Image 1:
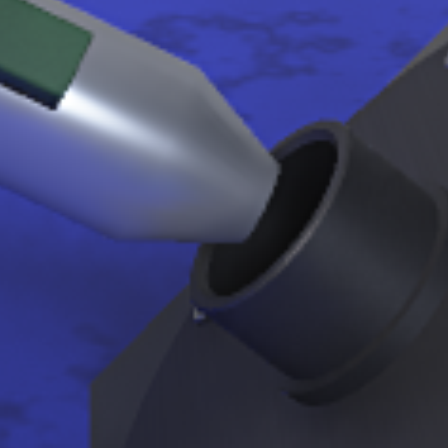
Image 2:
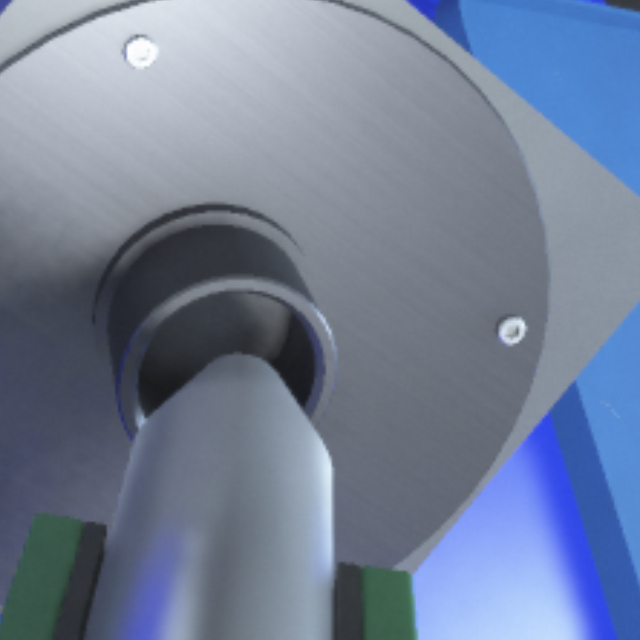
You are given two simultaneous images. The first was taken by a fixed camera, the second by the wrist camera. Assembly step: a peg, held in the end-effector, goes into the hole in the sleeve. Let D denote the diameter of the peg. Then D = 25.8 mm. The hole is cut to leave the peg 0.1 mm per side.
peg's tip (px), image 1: (259, 203)
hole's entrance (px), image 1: (265, 212)
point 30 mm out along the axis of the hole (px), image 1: (97, 81)
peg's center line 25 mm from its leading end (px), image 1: (92, 123)
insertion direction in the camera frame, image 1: [0.75, 0.58, 0.32]
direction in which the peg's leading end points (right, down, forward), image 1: [0.90, 0.43, 0.09]
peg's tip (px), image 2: (241, 388)
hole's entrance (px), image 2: (229, 381)
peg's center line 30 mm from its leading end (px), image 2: (217, 574)
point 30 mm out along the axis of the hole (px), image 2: (280, 534)
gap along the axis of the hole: 2 mm
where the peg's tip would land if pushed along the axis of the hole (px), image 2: (238, 380)
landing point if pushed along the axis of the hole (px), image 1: (270, 212)

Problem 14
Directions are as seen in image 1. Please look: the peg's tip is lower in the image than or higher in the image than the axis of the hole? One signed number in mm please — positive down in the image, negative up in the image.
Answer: 0

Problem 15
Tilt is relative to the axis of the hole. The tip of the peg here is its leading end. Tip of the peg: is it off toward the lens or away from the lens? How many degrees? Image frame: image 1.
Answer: Toward the lens, 13°

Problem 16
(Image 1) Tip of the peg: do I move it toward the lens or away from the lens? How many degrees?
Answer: Away from the lens, 13°
